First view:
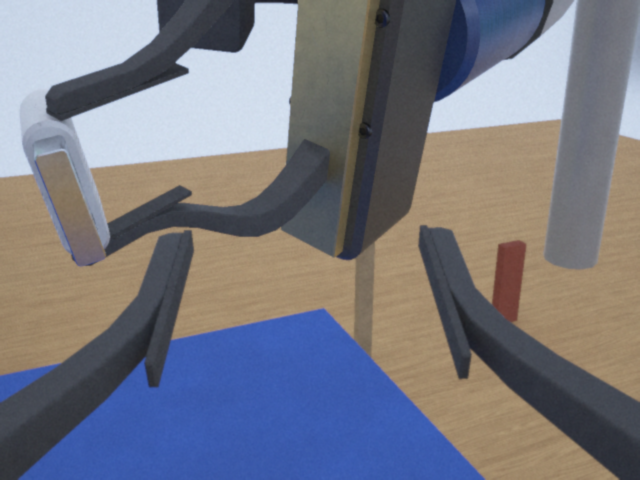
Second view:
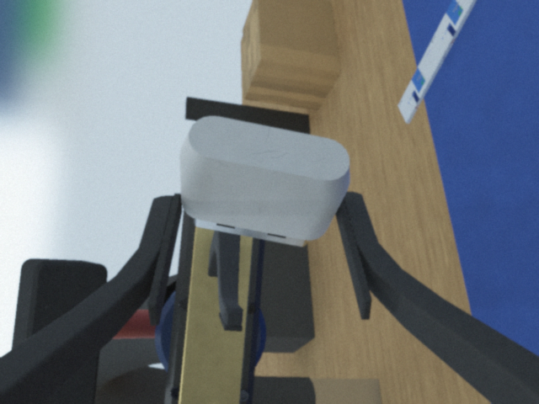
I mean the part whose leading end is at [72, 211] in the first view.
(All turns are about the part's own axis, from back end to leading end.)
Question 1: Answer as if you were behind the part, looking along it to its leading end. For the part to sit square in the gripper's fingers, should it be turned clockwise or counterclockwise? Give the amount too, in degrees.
Counterclockwise, 10°

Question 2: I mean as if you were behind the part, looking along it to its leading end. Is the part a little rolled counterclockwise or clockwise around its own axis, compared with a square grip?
Clockwise

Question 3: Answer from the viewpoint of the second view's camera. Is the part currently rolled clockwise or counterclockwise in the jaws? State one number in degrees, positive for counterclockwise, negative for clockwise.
-10

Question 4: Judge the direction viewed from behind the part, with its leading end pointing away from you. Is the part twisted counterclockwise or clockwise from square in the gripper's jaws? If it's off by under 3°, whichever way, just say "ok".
Clockwise
